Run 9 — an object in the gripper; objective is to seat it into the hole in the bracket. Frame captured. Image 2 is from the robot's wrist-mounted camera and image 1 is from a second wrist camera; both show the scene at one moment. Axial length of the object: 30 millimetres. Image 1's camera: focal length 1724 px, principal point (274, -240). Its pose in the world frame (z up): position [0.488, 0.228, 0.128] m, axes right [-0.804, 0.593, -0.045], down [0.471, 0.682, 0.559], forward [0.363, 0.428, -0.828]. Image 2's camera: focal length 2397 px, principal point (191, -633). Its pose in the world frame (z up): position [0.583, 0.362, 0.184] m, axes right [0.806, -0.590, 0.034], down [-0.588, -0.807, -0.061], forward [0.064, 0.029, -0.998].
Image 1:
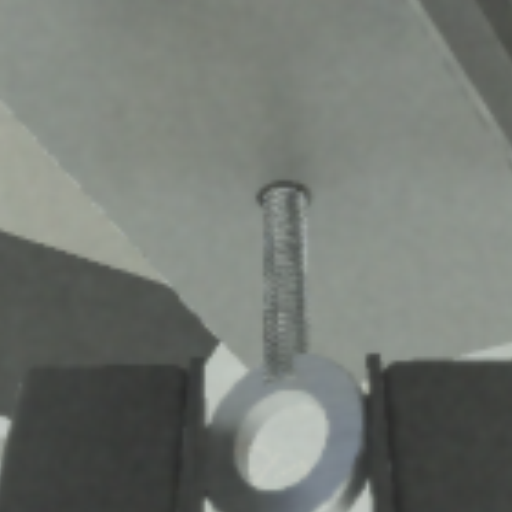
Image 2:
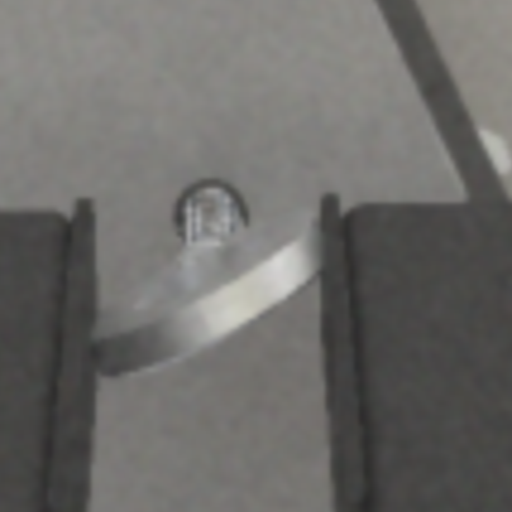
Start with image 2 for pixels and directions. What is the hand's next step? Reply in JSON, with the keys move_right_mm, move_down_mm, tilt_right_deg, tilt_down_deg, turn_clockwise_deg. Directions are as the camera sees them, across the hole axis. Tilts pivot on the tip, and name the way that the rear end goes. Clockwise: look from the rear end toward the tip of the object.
{"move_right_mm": 0.0, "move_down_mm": 0.0, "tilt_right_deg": 0, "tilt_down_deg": 0, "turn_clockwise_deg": 0}
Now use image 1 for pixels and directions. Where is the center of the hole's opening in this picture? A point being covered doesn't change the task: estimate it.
(284, 197)
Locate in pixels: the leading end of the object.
(284, 199)
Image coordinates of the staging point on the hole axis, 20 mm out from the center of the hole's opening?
(286, 406)
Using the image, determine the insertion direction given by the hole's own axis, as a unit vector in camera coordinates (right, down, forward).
[0.00, -0.64, 0.77]
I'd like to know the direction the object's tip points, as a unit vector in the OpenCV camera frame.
[0.00, -0.64, 0.77]
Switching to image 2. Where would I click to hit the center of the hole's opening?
(210, 218)
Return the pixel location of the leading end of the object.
(211, 218)
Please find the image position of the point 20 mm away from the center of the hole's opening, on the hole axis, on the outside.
(208, 282)
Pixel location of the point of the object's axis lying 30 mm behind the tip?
(206, 320)
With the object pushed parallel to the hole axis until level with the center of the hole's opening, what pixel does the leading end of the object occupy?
(211, 218)
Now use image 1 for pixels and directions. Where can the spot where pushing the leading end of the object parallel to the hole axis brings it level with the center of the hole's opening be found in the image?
(284, 197)
